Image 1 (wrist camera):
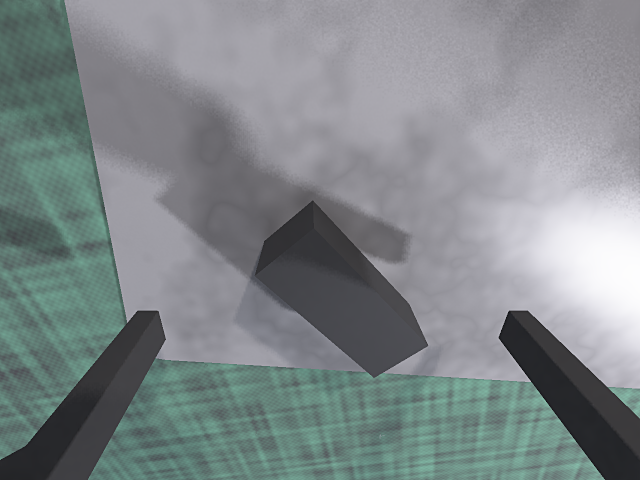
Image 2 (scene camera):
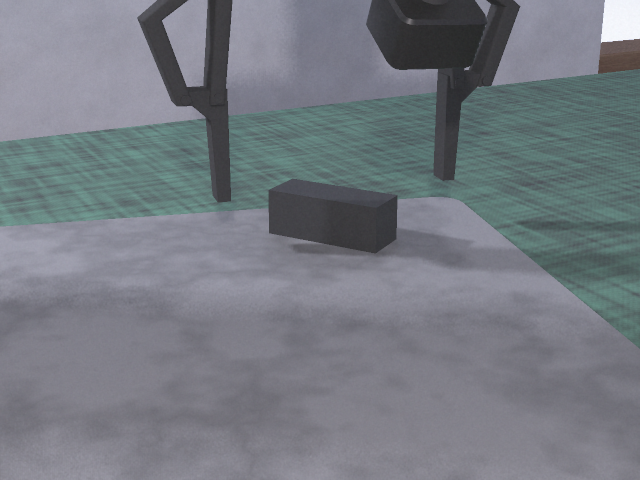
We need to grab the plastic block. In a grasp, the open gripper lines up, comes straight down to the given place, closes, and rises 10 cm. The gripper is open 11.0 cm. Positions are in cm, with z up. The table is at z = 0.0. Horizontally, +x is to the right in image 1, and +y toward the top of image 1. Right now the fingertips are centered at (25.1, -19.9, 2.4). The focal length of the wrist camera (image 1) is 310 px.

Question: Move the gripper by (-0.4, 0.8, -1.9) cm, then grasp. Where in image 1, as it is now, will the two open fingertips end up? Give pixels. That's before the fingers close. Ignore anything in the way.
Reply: (168, 271) and (470, 273)

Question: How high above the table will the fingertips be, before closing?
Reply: 0.5 cm

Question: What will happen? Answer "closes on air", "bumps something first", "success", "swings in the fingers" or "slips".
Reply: success
